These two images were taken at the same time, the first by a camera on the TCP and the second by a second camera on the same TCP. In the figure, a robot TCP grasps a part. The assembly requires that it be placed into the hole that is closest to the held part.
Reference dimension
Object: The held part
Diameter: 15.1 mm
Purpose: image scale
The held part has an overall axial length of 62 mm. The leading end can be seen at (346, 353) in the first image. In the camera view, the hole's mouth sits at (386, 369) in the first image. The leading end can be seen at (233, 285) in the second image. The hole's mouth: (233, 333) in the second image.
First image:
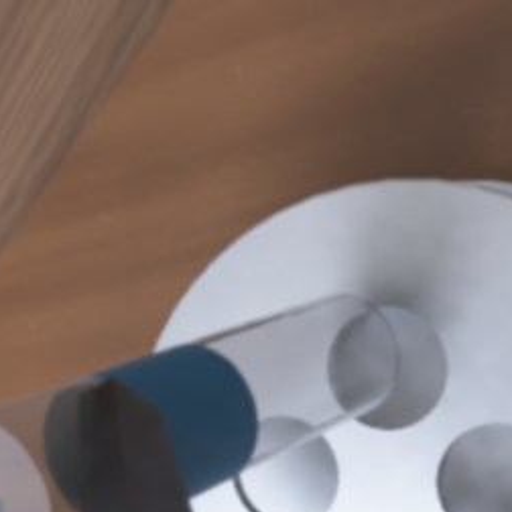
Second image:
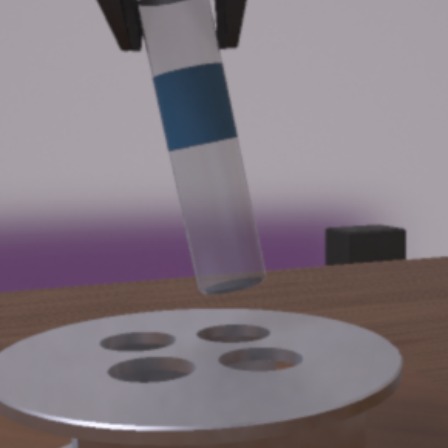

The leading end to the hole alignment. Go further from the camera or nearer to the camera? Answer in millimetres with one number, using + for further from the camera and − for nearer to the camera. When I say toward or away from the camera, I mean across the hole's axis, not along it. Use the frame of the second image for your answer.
-3.5
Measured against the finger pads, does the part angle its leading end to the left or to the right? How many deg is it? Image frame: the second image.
Right, 11 deg
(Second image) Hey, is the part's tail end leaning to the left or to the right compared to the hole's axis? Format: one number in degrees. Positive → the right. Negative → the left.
-11
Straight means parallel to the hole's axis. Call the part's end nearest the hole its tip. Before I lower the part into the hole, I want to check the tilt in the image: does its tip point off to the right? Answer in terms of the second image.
Yes
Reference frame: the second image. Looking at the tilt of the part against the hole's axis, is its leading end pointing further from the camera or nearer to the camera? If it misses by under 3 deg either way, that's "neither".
neither
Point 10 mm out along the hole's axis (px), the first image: (358, 378)
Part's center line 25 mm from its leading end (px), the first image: (230, 401)
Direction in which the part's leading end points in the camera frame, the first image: [0.64, -0.28, 0.71]
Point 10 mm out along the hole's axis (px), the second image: (232, 287)
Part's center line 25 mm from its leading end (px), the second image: (209, 173)
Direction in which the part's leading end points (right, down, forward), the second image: [0.20, 0.97, 0.12]
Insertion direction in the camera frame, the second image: [0.02, 0.99, 0.11]
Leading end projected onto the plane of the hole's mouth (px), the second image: (234, 329)
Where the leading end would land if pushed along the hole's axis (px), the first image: (373, 345)
